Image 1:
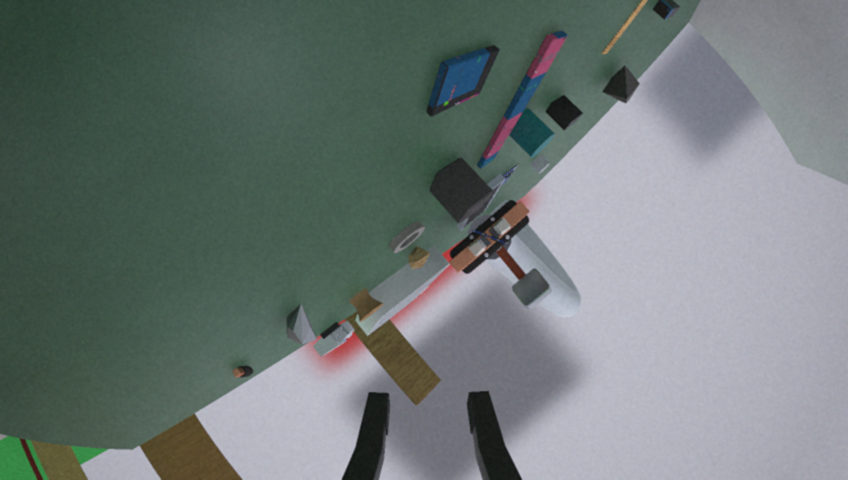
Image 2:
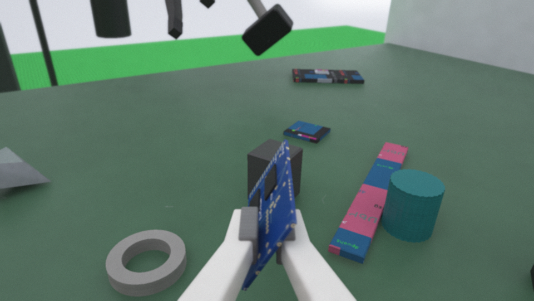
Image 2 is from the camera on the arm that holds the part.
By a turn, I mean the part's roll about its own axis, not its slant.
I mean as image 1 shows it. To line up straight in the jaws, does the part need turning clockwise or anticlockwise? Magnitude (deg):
clockwise, 28°
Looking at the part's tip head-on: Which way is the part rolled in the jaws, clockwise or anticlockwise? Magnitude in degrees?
anticlockwise, 28°
